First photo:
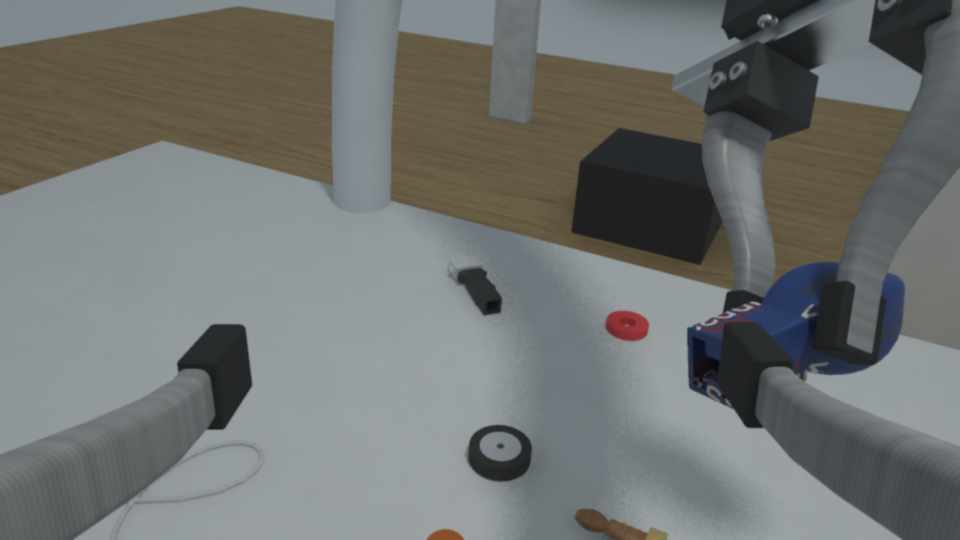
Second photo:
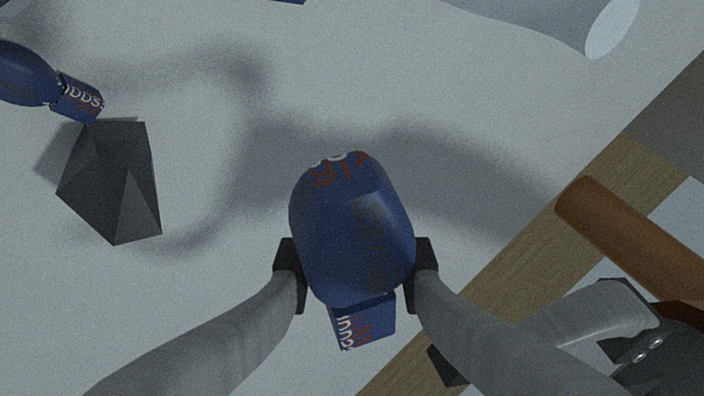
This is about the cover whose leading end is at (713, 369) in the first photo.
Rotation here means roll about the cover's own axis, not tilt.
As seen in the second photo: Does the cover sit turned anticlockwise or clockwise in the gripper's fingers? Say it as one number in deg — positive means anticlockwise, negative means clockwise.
+19

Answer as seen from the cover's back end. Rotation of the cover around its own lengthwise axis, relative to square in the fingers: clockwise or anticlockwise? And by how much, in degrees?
anticlockwise, 19°

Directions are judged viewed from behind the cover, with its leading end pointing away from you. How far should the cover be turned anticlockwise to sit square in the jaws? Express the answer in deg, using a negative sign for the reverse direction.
-19
